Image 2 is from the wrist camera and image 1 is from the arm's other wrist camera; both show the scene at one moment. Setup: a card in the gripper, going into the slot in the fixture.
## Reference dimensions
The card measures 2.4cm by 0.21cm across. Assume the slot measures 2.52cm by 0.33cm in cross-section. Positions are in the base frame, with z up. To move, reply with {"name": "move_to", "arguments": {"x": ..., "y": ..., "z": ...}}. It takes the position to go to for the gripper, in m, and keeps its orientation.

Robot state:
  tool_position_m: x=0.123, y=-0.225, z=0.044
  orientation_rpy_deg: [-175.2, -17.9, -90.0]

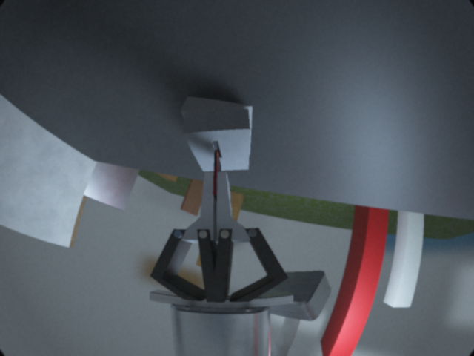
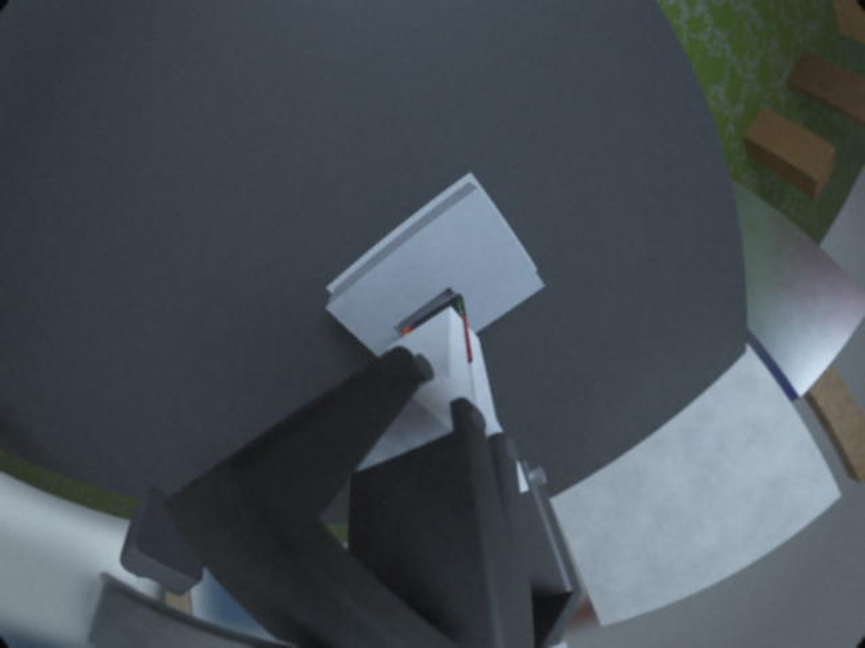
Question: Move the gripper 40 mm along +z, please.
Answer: {"name": "move_to", "arguments": {"x": 0.123, "y": -0.225, "z": 0.084}}

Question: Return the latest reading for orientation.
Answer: [-175.2, -17.9, -90.0]
